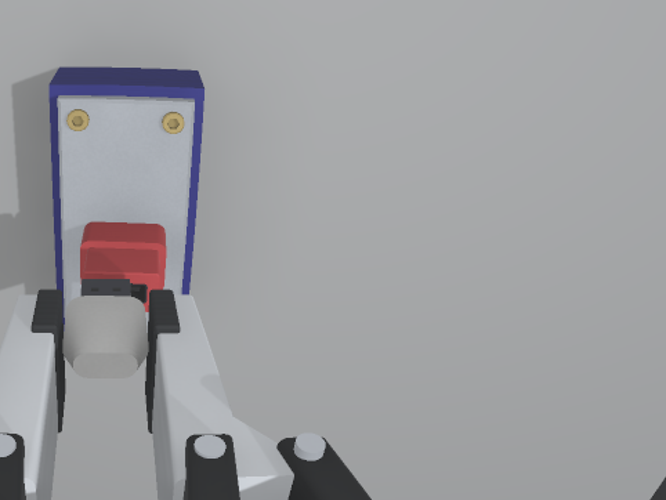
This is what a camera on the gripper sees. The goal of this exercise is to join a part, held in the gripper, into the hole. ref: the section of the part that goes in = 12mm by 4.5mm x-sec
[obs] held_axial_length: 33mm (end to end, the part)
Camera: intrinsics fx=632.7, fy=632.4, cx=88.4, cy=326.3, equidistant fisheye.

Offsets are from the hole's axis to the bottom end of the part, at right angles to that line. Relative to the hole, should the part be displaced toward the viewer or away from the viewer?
Away from the viewer
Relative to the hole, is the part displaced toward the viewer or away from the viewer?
Toward the viewer
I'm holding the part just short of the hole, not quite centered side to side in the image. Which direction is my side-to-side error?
Leftward.
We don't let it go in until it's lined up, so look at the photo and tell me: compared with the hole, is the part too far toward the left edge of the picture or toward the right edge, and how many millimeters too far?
Toward the left edge, 3.9 mm
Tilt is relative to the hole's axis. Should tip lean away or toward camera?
toward
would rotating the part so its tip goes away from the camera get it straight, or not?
no
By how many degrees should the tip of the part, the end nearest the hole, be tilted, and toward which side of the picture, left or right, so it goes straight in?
3° to the right
